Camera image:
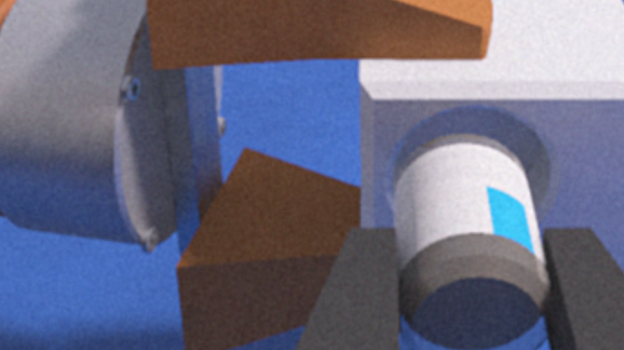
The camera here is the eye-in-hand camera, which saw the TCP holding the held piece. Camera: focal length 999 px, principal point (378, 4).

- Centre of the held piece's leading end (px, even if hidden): (459, 182)
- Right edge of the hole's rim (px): (551, 170)
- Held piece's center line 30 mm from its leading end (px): (475, 310)
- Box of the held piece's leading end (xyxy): [406, 138, 512, 225]
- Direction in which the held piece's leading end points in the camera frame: [0.00, -0.43, 0.90]
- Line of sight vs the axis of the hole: 36°
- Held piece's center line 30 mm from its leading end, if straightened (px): (475, 310)
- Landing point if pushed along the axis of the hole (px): (454, 146)
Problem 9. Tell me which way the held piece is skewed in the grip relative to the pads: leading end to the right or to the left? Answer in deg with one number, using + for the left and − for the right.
0
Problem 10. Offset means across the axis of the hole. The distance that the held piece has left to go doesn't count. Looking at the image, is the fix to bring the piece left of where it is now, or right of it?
The fix is to bring it right.
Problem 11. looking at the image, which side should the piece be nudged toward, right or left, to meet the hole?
right
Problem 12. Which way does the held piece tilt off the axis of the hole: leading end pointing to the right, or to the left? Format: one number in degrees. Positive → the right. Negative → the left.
0
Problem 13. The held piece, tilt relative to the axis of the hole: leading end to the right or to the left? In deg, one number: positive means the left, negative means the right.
0
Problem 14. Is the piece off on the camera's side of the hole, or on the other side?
the camera's side
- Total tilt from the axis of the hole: 0°
